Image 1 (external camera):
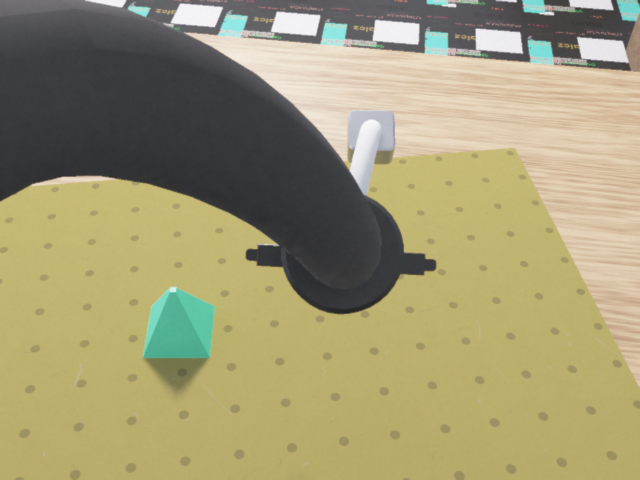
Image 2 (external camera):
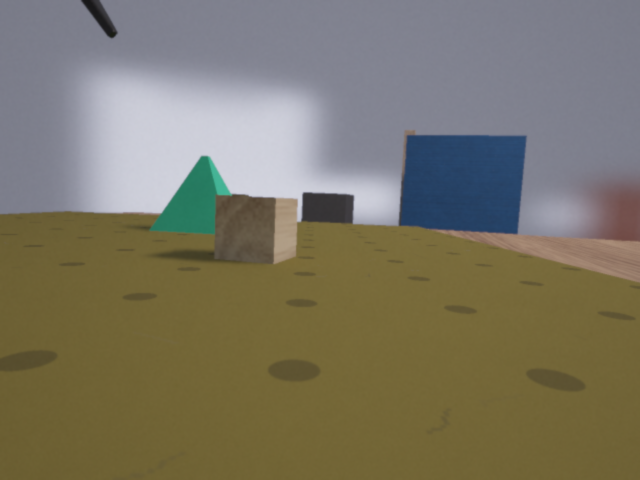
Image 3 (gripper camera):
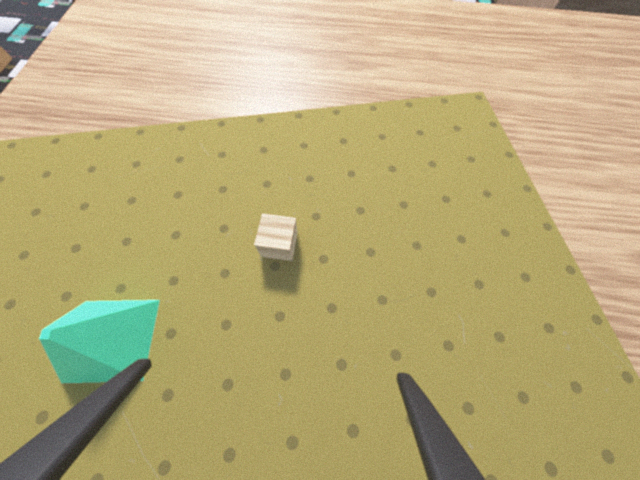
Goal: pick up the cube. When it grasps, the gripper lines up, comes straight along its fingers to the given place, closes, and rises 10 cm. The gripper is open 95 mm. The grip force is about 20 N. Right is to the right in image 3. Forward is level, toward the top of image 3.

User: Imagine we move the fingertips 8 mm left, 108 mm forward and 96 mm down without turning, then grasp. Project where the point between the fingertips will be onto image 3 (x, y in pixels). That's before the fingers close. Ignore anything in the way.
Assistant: [288, 225]

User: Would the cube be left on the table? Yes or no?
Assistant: No

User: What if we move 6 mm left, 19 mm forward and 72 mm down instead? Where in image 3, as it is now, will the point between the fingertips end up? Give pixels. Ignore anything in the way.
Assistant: [281, 332]

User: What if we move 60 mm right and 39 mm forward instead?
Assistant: [414, 273]
